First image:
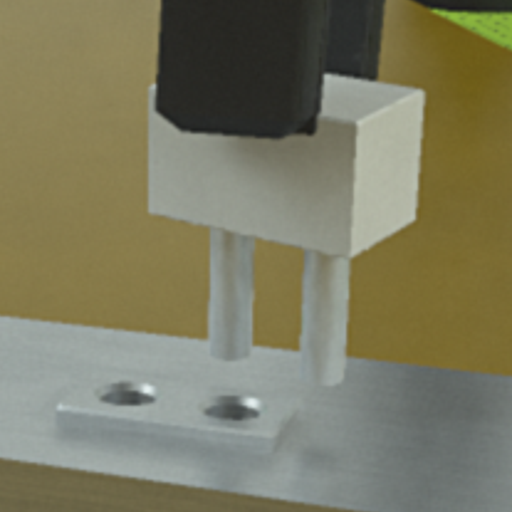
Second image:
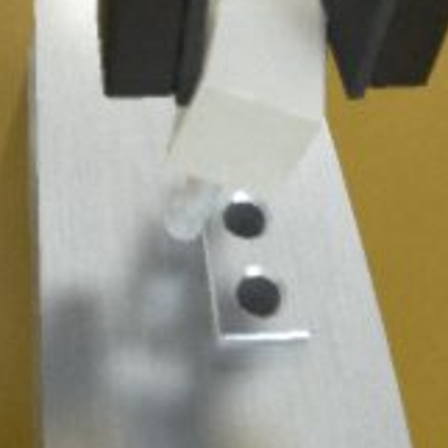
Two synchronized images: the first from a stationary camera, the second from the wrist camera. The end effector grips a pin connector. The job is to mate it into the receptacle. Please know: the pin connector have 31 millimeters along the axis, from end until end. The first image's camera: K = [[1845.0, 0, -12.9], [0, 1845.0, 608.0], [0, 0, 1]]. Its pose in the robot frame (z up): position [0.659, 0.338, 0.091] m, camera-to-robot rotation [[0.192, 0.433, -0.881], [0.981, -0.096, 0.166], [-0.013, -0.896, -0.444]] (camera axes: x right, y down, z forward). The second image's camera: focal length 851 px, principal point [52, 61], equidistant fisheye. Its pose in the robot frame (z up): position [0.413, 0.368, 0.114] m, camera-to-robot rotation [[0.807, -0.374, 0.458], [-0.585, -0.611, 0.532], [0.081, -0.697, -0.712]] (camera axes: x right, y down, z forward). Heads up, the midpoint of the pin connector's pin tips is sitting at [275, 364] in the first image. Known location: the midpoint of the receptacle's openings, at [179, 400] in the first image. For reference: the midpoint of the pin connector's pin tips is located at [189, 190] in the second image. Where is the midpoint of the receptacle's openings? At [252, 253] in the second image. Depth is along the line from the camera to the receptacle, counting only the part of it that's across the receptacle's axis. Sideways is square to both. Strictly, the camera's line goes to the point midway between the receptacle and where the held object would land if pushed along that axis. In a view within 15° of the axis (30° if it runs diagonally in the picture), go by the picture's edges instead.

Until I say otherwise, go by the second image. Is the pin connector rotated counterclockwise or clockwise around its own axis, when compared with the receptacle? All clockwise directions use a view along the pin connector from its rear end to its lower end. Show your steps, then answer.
Across its lower end, its midline runs from [174, 185] to [205, 195]
Matched to the receptacle, that would run from [174, 189] to [205, 191]
So it's rolled about 17° clockwise
Answer: Clockwise

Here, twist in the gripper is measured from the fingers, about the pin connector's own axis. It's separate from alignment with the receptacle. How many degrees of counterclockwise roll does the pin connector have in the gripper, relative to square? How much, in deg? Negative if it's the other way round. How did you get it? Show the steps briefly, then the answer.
Across its lower end, its midline runs from [174, 185] to [205, 195]
Square in the fingers, that would run from [174, 189] to [205, 191]
So it's rolled about 17° clockwise
Answer: -17

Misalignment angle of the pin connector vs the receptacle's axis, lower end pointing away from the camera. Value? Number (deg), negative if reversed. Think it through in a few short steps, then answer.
Lower end at [189, 190]
30 mm back along its center line: [270, 29]
If it were straight, that would be at [244, 27]
The difference has a component of 8.3 px away from the camera
At about 5.93 px/mm, that's 8.3 / 5.93 = 1.4 mm
Its rear end leans asin(1.4 / 30) = 3° that way, so its lower end points towards the camera
Answer: -3

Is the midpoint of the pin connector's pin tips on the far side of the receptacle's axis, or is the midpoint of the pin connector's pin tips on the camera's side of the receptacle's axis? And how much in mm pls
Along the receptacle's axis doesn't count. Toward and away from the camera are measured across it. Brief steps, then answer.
The second image: lower end at [189, 190], receptacle at [252, 253]
The first image: lower end at [275, 364], receptacle at [179, 400]
Let g be the gap along the axis, d the offset away from the second image's camera, and s the offset to the right in the second image
s ≈ -11.1 mm
In the second image it looks 3.8 mm out along the axis: 0.59 g + 0.81 d + 0.07 s = 3.8
In the first image it looks 4.2 mm out along the axis: 0.94 g - 0.24 d - 0.24 s = 4.2
Solving: g = 2.6 mm, d = 3.8 mm
Answer: 3.8 mm to the far side

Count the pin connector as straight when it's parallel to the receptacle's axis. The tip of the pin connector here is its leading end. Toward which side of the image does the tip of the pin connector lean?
Left

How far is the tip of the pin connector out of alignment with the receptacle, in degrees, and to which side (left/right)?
5 degrees, left

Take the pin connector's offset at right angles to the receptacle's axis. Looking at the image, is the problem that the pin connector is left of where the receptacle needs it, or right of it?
It's left of it.
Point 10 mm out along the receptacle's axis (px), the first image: [182, 312]
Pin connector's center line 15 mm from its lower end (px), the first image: [279, 236]
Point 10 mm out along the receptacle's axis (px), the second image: [273, 210]
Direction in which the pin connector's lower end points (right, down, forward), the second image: [-0.18, 0.69, 0.70]
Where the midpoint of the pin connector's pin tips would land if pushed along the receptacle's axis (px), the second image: [185, 201]
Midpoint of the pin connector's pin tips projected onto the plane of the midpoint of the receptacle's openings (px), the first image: [273, 387]

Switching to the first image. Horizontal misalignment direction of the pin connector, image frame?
right

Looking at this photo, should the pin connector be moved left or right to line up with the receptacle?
It should be moved left.
